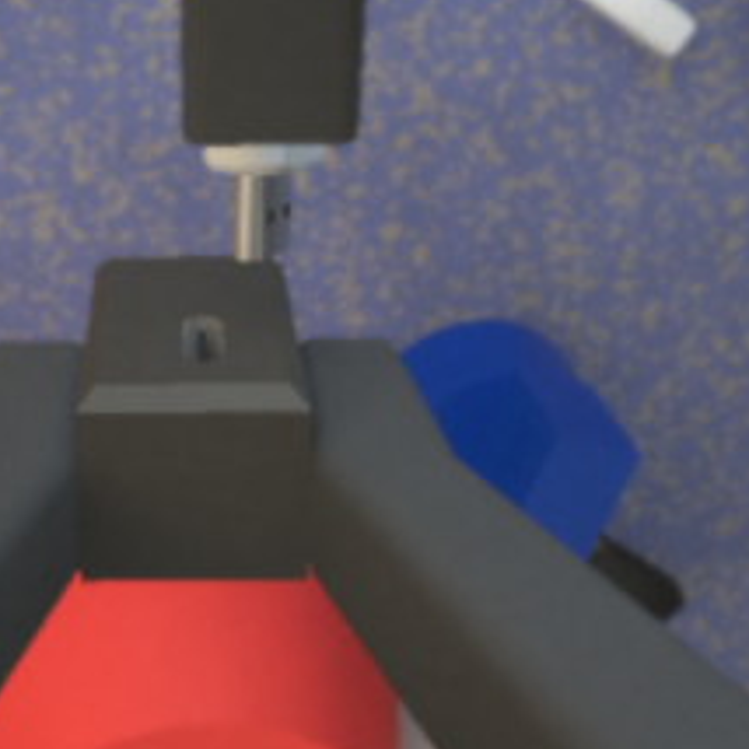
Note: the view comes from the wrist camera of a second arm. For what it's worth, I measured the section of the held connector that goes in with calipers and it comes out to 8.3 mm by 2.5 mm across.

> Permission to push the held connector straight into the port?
Not yet. Tilt the held connector's rear end 9° nearer to the camera, pivoting on its tip. Roll it 24° anticlockwise, as seen from its rear end. Shift the held connector 4.7 mm to the left and 1.6 mm further from the camera. Then guide it straight in.
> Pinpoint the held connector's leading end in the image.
(262, 254)
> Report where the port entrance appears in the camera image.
(202, 338)
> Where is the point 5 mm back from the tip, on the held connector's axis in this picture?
(264, 190)
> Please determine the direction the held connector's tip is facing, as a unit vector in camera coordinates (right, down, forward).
[-0.02, 0.99, 0.17]
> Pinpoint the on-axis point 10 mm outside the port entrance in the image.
(202, 220)
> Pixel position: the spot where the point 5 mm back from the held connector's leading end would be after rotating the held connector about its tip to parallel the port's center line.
(263, 193)
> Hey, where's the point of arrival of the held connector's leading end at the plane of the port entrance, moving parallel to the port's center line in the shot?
(261, 346)
